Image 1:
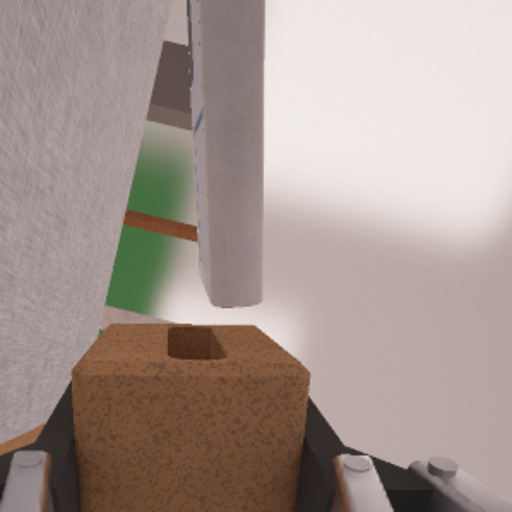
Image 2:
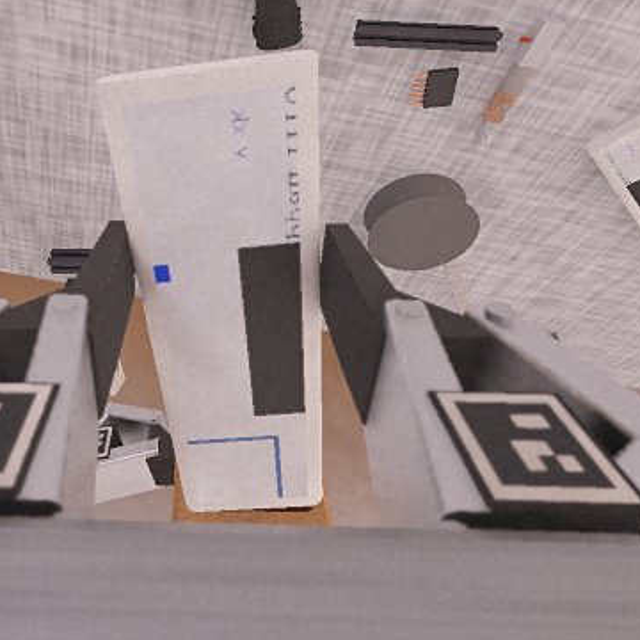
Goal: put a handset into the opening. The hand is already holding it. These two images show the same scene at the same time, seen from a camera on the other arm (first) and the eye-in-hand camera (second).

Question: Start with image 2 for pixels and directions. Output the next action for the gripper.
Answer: Tilt the handset's rear end 7 deg right and 4 deg closer to the camera, pivoting on its tip. Move the handset 1.1 mm left and 7.5 mm farther from the camera. Then push it straight in.
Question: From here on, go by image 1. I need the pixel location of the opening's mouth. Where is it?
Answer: (192, 339)
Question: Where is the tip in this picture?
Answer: (226, 285)
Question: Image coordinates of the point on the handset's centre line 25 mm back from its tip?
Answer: (223, 167)
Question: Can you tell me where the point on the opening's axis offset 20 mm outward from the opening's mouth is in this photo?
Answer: (195, 253)
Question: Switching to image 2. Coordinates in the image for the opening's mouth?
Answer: (249, 494)
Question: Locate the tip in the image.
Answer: (252, 494)
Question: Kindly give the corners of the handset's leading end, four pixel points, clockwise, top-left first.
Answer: (186, 484), (318, 476), (324, 505), (185, 512)
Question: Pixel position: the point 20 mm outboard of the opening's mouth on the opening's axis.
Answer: (252, 461)
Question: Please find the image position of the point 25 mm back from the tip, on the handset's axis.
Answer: (247, 443)
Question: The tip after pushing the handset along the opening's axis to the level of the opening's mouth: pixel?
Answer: (251, 514)
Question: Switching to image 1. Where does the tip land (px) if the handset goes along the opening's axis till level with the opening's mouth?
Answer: (223, 339)
